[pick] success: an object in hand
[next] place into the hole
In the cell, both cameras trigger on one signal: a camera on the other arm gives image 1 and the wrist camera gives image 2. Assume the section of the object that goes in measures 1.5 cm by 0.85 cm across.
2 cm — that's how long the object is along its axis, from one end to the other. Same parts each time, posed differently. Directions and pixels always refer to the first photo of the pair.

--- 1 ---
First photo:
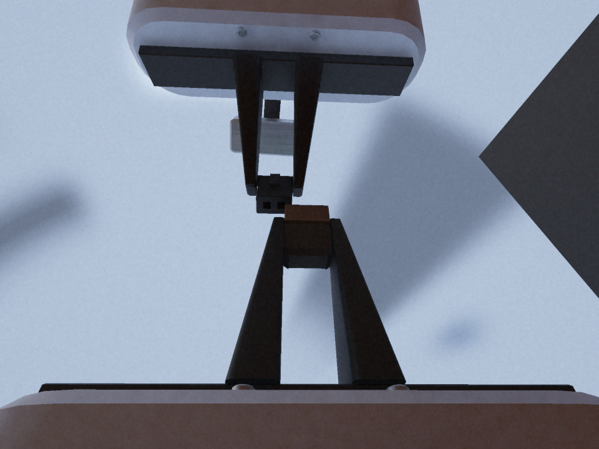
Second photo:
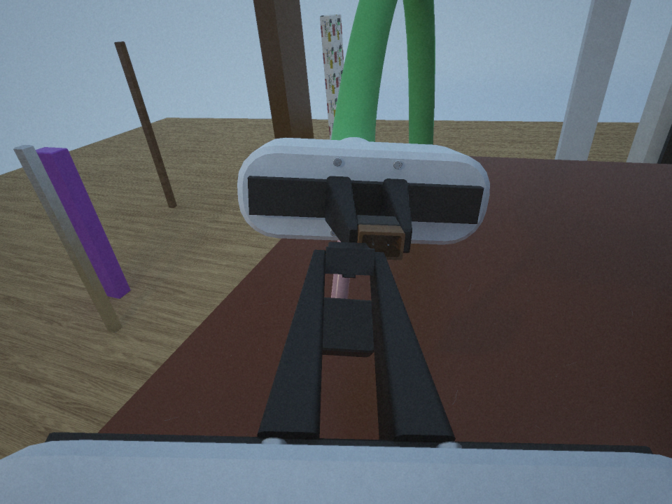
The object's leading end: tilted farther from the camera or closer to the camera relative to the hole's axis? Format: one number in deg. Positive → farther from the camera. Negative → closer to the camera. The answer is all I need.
-13.4

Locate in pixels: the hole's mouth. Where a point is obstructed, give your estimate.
(305, 214)

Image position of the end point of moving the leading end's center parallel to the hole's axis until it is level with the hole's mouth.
(273, 209)

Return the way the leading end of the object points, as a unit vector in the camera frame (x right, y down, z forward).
[0.04, 0.54, -0.84]

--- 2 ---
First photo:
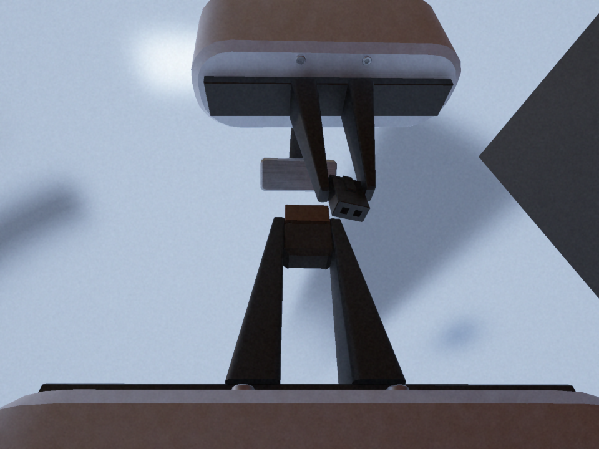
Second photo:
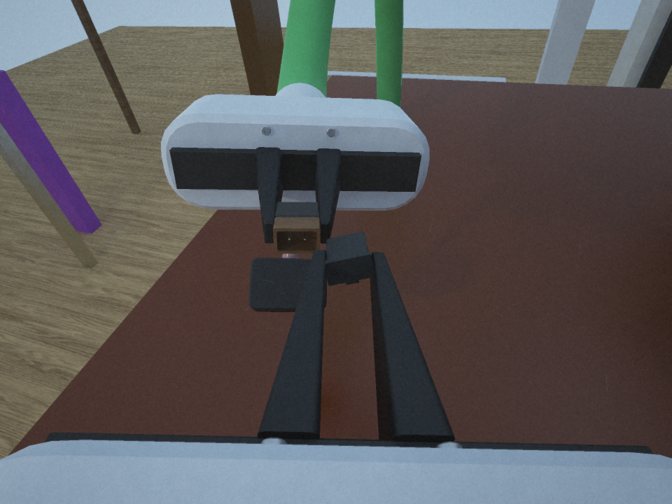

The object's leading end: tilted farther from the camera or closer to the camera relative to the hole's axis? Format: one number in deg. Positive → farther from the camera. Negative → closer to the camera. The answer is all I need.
-5.0

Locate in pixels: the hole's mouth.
(305, 214)

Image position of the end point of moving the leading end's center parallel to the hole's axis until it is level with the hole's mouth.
(351, 216)

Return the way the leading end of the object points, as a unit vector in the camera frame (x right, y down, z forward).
[0.08, 0.64, -0.76]
